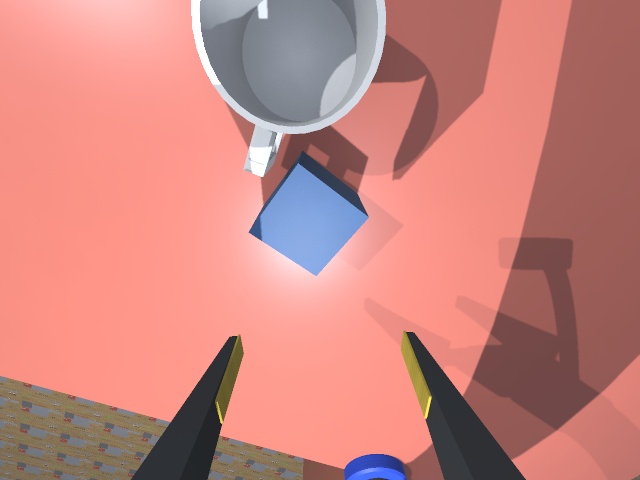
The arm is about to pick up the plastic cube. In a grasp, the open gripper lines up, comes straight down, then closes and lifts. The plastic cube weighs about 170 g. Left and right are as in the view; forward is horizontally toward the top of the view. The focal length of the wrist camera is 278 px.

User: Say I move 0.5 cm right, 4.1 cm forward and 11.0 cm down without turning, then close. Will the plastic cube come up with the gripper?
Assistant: No.

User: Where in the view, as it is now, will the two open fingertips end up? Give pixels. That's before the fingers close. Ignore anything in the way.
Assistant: [275, 202] and [377, 200]
